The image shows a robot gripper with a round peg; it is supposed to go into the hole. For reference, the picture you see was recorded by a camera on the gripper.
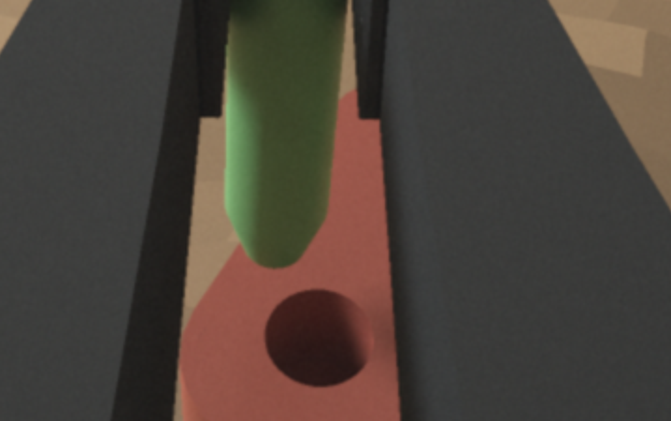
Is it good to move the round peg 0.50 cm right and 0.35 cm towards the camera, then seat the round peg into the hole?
Yes. It's already straight, so go ahead.
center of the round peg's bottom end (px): [274, 241]
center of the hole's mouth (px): [318, 336]
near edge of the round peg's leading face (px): [273, 268]
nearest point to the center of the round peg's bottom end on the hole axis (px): [322, 273]
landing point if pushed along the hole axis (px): [273, 304]
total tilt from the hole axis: 1.3°
